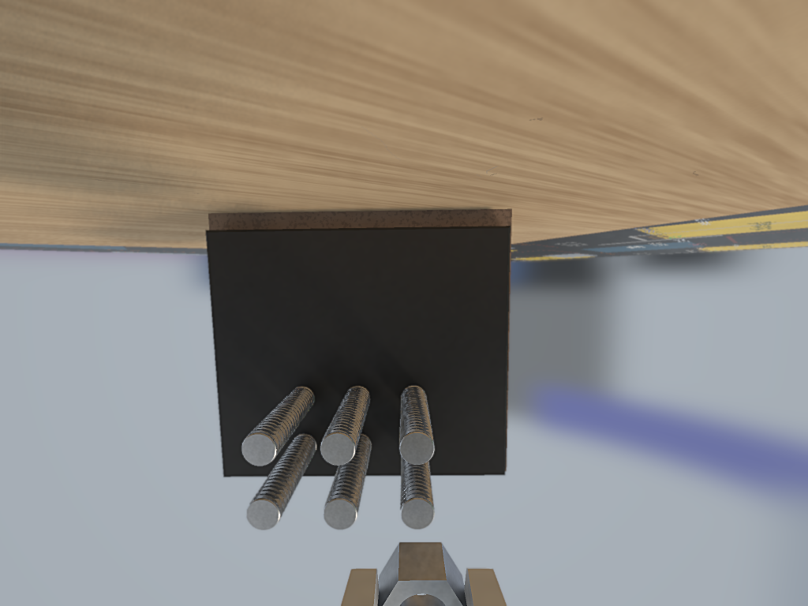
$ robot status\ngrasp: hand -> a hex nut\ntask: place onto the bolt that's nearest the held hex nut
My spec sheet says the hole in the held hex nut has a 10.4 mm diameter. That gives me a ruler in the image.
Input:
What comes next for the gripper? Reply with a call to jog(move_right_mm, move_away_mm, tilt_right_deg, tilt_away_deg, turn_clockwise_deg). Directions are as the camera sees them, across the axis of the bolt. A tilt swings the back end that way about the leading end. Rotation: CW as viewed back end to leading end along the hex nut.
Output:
jog(-0.1, 0.0, 0, 0, 0)

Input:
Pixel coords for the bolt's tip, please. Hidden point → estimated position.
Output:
(417, 514)

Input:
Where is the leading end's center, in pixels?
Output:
(420, 573)

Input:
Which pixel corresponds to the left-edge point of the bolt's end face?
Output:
(400, 515)

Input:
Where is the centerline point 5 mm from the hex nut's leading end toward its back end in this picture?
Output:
(421, 598)

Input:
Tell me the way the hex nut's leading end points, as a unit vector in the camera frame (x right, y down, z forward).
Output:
[0.01, -0.09, 1.00]

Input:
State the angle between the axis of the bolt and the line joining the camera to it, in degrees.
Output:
41 degrees

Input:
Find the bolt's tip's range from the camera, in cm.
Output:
10.1 cm

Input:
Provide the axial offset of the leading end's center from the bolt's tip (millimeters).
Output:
16 mm

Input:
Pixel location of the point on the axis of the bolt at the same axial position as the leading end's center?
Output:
(420, 573)

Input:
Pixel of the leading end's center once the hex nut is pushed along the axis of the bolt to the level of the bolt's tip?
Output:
(417, 514)

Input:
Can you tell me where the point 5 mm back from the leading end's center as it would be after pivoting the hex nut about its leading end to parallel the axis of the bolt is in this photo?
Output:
(421, 598)
